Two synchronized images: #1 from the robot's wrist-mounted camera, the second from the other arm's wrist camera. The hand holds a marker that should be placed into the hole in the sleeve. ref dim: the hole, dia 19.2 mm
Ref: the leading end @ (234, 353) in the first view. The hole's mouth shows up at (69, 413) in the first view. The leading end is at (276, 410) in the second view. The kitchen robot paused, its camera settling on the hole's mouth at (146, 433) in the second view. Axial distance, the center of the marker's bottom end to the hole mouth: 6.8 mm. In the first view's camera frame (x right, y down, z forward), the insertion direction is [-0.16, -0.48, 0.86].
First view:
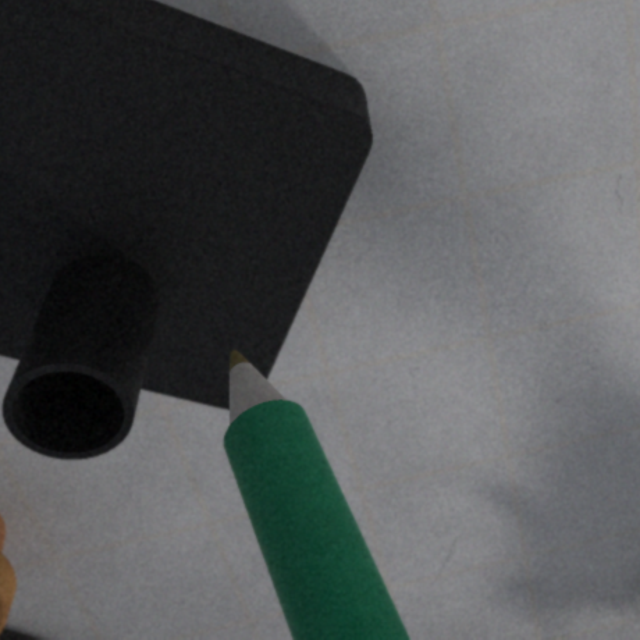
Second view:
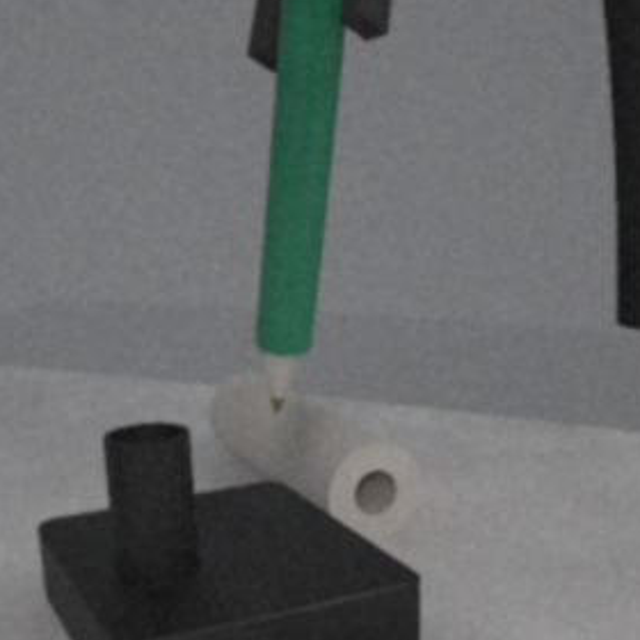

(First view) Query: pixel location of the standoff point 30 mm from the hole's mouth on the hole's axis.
(28, 541)
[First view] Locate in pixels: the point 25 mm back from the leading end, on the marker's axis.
(277, 459)
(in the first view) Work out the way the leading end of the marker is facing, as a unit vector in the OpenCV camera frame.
[-0.45, -0.56, 0.70]
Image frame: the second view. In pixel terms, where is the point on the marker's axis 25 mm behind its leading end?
(285, 320)
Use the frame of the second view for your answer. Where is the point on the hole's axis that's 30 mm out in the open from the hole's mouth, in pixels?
(136, 318)
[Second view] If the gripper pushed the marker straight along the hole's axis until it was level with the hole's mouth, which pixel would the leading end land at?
(277, 437)
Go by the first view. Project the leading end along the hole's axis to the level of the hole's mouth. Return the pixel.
(236, 330)
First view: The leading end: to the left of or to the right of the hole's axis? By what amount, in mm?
25.3 mm right
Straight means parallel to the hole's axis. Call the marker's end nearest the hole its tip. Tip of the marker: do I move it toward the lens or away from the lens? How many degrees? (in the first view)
Away from the lens, 3°
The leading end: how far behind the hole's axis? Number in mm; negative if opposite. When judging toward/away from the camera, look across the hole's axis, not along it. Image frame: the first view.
-24.2
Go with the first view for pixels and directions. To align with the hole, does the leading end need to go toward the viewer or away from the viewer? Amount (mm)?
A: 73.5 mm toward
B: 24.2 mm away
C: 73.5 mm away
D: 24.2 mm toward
B
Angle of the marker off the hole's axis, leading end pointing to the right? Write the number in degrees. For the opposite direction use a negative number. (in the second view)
-6
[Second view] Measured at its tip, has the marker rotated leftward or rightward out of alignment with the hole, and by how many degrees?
Leftward, 6°
